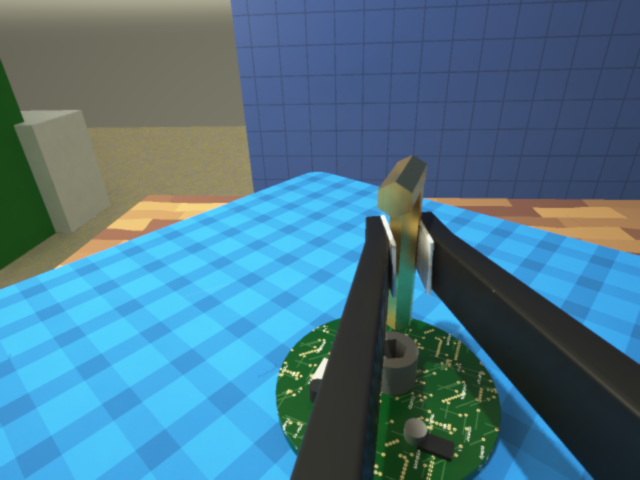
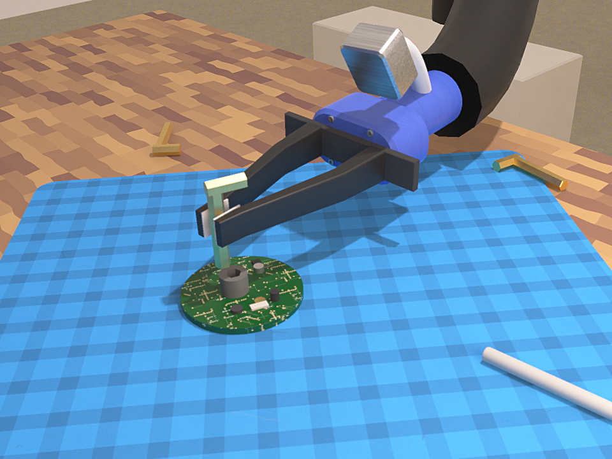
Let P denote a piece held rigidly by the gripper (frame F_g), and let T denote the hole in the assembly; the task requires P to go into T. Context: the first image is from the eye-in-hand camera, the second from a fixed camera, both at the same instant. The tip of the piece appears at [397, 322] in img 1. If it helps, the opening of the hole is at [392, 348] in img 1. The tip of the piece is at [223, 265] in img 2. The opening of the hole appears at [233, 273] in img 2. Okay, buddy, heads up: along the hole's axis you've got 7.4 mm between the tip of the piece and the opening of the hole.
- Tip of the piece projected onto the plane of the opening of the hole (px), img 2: [224, 275]
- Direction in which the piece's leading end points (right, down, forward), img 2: [0.04, 0.86, 0.52]
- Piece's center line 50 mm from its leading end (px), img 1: [407, 188]
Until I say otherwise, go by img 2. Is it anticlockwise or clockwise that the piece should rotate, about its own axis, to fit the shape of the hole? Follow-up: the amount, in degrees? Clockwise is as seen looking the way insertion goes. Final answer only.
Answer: Clockwise, 3°
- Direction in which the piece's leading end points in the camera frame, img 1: [0.03, 0.88, 0.48]
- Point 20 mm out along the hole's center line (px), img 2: [230, 245]
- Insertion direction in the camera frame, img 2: [0.04, 0.86, 0.52]
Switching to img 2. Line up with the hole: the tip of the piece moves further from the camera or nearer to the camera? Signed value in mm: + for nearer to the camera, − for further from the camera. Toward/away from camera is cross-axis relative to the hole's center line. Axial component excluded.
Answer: -1
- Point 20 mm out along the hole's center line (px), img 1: [395, 302]
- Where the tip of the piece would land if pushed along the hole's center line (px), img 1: [396, 338]
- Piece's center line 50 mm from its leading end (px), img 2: [214, 193]
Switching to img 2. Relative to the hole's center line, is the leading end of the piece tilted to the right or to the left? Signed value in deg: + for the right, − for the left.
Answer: 0
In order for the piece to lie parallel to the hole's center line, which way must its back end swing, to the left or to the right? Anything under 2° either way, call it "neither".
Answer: neither
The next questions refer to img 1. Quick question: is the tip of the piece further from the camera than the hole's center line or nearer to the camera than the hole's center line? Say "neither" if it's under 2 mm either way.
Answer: Further
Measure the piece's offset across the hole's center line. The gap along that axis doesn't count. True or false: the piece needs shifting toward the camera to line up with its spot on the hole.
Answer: True
